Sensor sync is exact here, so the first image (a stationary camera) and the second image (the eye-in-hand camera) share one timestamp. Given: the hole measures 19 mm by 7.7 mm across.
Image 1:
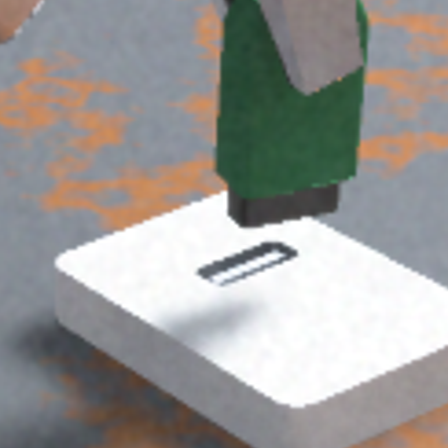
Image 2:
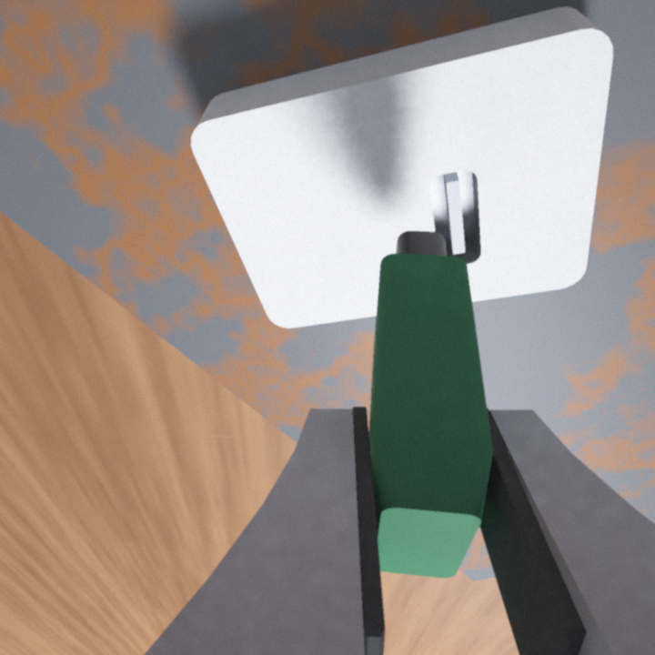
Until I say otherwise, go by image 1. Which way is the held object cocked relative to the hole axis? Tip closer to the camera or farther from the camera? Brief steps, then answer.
If it were straight, the held object would be seen about 62° from end-on
It's seen about 60° from end-on
Its tail end leans 62 - 60 = 2° closer to the camera, so its tip points farther from the camera
Final answer: Farther
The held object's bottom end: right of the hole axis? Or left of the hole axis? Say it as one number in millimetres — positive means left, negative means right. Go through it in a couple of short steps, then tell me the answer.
Tip at [282, 212], hole at [247, 262]
Gap along the axis ≈ 13.2 mm
Pushed straight in, it lands at [280, 280]
Its miss has a component of 33.4 px right
Scale that way ≈ 6.05 px/mm
Offset = 33.4 / 6.05 = 5.5 mm
Final answer: -5.5
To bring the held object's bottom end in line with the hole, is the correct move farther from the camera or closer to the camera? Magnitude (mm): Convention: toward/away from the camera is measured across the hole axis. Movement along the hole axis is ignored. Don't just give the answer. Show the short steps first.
Image 1: tip at [282, 212], hole at [247, 262]
Image 2: tip at [415, 278], hole at [456, 222]
Let g be the gap along the axis, d the offset away from image 1's camera, and s the offset to the right in image 1
s ≈ 5.5 mm
In image 1 it looks 8.7 mm out along the axis: 0.87 g + 0.49 d = 8.7
In image 2 it looks -8.0 mm across the axis (right is positive): 0.66 d - 0.75 s = -8.0
Solving: g = 13.3 mm, d = -5.9 mm
Final answer: Farther, 5.9 mm
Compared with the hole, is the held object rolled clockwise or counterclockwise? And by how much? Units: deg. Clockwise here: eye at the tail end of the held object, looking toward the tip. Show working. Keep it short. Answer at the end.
Across its tip, its midline runs from [232, 222] to [331, 201]
Matched to the hole, that would run from [239, 228] to [323, 196]
So it's rolled about 14° clockwise
Final answer: Clockwise, 14°
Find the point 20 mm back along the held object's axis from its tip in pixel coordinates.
[289, 106]
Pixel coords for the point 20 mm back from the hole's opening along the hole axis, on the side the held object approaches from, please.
[249, 159]
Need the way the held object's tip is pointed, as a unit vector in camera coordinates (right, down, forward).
[0.07, 0.88, 0.47]
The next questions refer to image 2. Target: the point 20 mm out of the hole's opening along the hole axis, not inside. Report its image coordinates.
[474, 298]
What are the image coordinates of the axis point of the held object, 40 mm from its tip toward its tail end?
[421, 530]
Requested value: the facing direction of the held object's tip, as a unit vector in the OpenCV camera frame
[0.10, -0.71, 0.69]
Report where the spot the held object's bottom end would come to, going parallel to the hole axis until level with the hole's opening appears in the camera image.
[410, 231]
